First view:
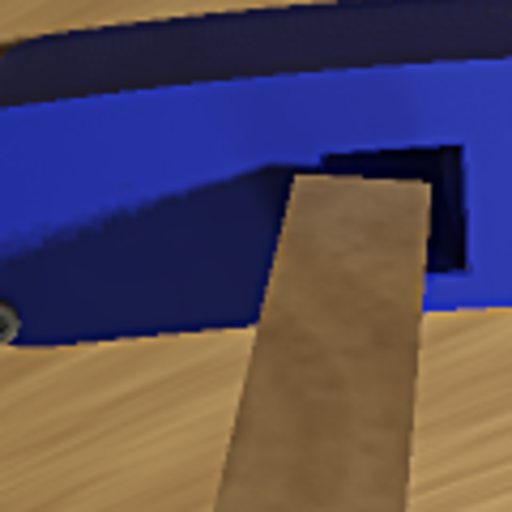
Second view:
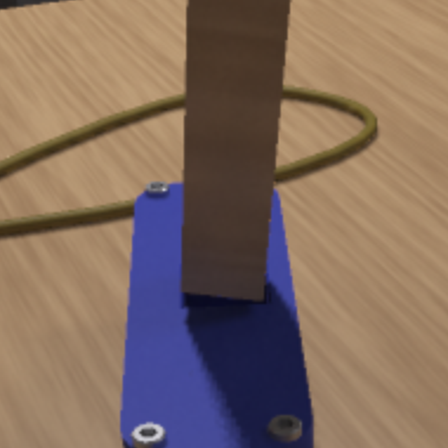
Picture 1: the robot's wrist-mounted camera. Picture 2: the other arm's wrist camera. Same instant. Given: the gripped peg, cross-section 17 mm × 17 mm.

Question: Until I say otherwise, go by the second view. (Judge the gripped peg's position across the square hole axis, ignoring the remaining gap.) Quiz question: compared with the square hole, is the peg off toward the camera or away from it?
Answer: Toward it
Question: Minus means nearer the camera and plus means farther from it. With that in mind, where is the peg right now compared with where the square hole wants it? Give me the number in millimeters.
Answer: -4.7 mm
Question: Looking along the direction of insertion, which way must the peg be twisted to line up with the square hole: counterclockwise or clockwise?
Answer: counterclockwise
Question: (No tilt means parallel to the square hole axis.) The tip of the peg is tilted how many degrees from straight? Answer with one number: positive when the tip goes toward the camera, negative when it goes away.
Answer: -7°
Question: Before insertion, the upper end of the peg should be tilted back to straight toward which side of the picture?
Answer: Left
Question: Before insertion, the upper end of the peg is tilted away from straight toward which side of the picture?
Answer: Right
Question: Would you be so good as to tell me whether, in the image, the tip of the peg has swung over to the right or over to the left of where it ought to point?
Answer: It has swung 7° over to the left.
